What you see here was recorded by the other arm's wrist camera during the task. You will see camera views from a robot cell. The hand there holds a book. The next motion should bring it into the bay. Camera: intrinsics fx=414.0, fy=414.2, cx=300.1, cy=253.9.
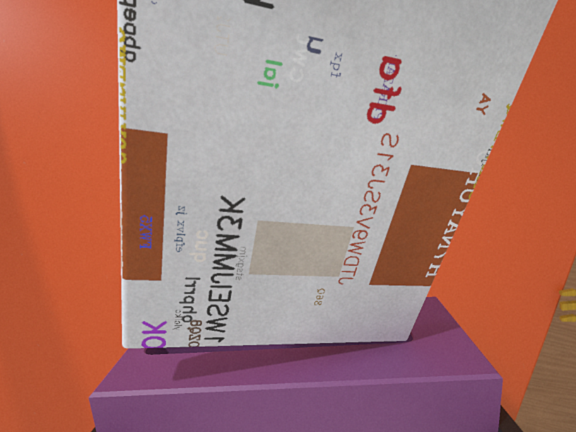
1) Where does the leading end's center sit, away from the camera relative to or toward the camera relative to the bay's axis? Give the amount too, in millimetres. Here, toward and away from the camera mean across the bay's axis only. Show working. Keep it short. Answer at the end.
Leading end at (277, 332), bay at (278, 337)
Gap along the axis ≈ 8.6 mm
Pushed straight in, it lands at (280, 362)
Its miss has a component of 24.7 px toward the camera
Scale that way ≈ 1.8 px/mm
Offset = 24.7 / 1.8 = 13.7 mm
Answer: toward, 13.7 mm
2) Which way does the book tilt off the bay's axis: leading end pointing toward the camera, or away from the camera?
away
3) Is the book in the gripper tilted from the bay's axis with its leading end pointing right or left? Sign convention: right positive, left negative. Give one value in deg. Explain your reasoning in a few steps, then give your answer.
Leading end at (277, 332)
50 mm back along its center line: (322, 139)
If it were straight, that would be at (261, 127)
The difference has a component of 56.0 px right
At about 4.8 px/mm, that's 56.0 / 4.8 = 11.7 mm
Its rear end leans asin(11.7 / 50) = 14° that way, so its leading end points left
Answer: -14
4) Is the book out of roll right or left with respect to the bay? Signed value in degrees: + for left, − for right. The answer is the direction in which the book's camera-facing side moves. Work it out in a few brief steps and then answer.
Across its leading end, its midline runs from (123, 335) to (401, 330)
Matched to the bay, that would run from (133, 307) to (413, 355)
So it's rolled about 16° right
Answer: -16
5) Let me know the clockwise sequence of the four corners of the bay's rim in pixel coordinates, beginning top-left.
(156, 333), (404, 321), (415, 341), (141, 354)
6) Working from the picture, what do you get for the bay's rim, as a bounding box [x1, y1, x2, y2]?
[141, 321, 415, 354]
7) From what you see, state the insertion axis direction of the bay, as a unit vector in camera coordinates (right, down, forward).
[0.06, 0.96, 0.28]
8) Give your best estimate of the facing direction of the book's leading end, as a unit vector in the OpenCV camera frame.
[-0.20, 0.84, 0.50]
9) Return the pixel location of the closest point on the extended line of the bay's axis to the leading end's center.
(276, 310)
